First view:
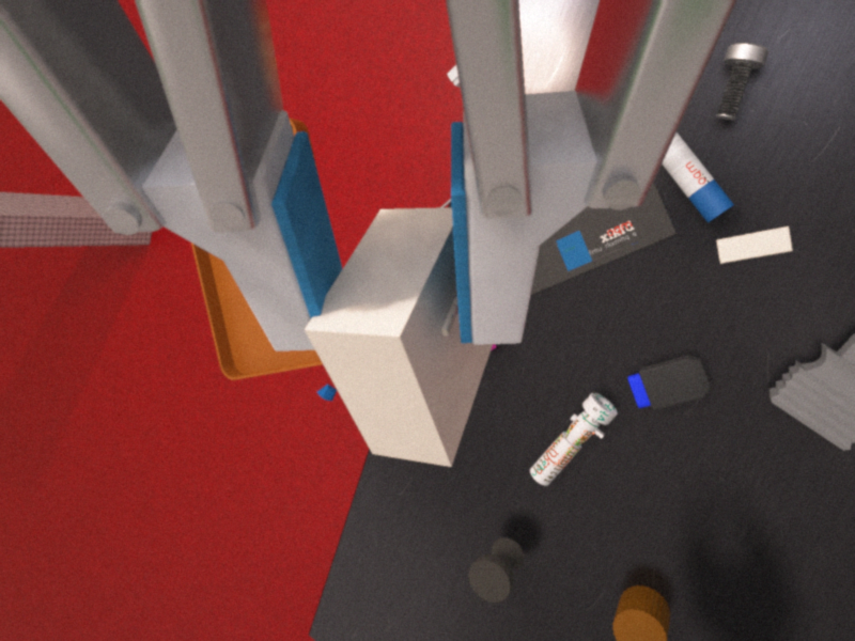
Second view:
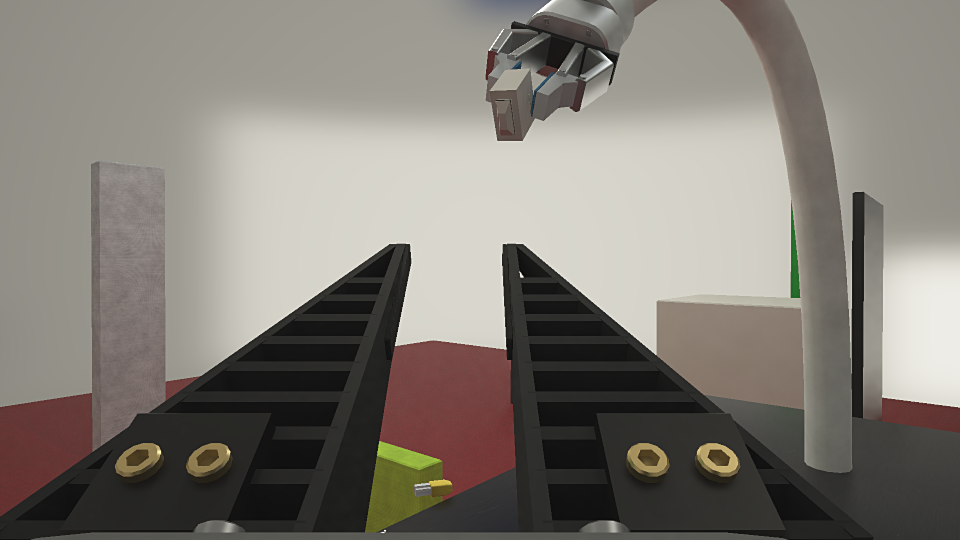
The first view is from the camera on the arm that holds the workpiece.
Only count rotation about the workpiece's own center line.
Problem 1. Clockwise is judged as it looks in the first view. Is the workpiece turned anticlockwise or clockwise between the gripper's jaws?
Clockwise
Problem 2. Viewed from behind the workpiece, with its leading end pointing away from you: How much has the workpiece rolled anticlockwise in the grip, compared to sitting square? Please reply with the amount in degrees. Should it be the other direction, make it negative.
-17
